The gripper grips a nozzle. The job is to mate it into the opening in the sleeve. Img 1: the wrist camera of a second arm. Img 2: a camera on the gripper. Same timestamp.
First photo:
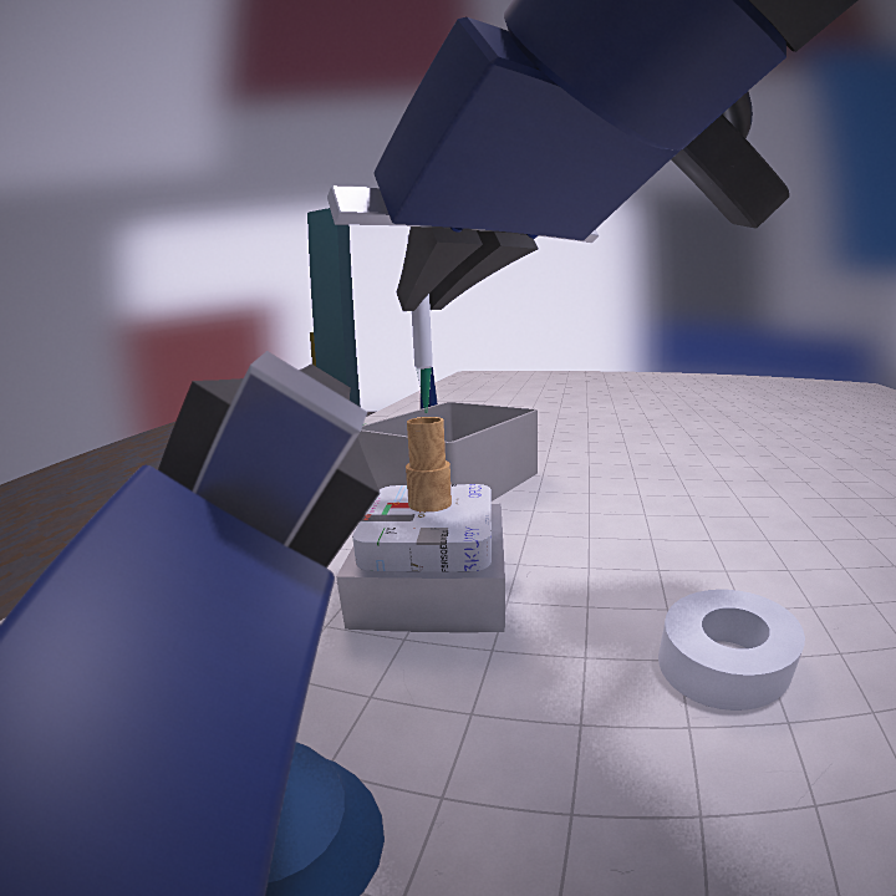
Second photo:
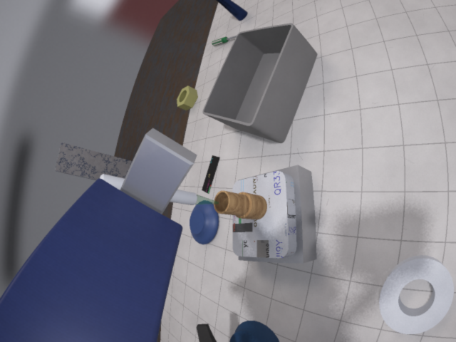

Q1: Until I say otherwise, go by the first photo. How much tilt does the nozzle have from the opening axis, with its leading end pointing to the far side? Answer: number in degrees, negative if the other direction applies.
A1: 0.0
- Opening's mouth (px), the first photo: x=425, y=420
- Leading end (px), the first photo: x=426, y=412
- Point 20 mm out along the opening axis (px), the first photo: x=422, y=377
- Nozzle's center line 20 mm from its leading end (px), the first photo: x=423, y=369
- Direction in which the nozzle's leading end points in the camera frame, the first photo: [0.05, 0.96, 0.26]
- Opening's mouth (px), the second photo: x=221, y=202
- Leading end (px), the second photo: x=218, y=202
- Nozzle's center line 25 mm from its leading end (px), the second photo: x=189, y=198
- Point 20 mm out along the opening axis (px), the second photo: x=199, y=198
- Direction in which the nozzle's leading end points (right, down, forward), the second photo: [0.70, 0.21, 0.68]
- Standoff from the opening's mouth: 4 mm
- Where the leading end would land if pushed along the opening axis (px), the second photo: x=222, y=203
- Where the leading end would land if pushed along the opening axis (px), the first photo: x=426, y=421
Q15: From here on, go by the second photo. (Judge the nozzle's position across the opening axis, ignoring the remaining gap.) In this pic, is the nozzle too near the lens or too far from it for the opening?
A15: Too near
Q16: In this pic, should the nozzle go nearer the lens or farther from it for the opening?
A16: Farther
